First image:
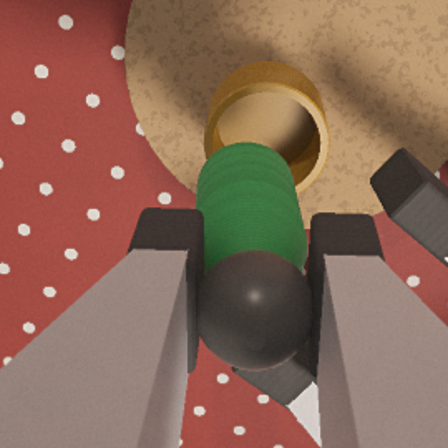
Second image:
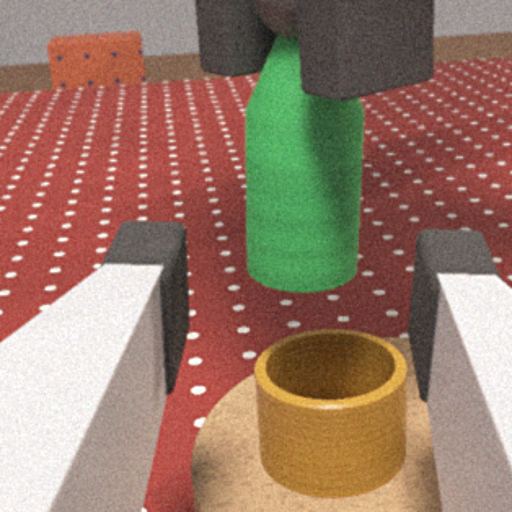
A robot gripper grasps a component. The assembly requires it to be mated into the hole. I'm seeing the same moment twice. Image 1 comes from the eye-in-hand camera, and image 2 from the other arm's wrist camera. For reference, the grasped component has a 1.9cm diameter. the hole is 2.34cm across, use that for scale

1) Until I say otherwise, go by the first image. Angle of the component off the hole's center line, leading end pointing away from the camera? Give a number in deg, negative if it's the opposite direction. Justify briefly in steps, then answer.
If it were straight, the component would be seen about 23° from end-on
It's seen about 22° from end-on
Its back end leans 23 - 22 = 1° toward the camera, so its leading end points away from the camera
Answer: +1
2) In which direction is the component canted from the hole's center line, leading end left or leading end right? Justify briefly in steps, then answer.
Leading end at [245, 187]
50 mm back along its center line: [255, 319]
If it were straight, that would be at [235, 326]
The difference has a component of 19.2 px right
At about 7.18 px/mm, that's 19.2 / 7.18 = 2.7 mm
Its back end leans asin(2.7 / 50) = 3° that way, so its leading end points left
Answer: Left
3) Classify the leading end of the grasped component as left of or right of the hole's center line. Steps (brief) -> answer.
Leading end at [245, 187], hole at [266, 144]
Gap along the axis ≈ 18.1 mm
Pushed straight in, it lands at [247, 154]
Its miss has a component of 18.3 px left
Scale that way ≈ 4.62 px/mm
Offset = 18.3 / 4.62 = 4.0 mm
Answer: Left
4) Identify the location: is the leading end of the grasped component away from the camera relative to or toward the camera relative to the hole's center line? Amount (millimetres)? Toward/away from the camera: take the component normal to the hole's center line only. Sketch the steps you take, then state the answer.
The first image: leading end at [245, 187], hole at [266, 144]
The second image: leading end at [301, 269], hole at [330, 364]
Let g be the gap along the axis, d the offset away from the first image's camera, and s the offset to the right in the first image
s ≈ -4.0 mm
In the first image it looks 8.3 mm out along the axis: 0.34 g + 0.94 d + 0.03 s = 8.3
In the second image it looks 16.4 mm out along the axis: 0.86 g - 0.32 d - 0.39 s = 16.4
Solving: g = 18.1 mm, d = 2.4 mm
Answer: Away, 2.4 mm
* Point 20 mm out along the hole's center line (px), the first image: [266, 180]
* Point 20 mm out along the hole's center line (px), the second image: [327, 262]
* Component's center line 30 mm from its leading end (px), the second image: [305, 98]
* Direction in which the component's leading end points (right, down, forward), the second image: [-0.01, 0.92, 0.40]
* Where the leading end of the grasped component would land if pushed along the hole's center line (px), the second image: [305, 360]
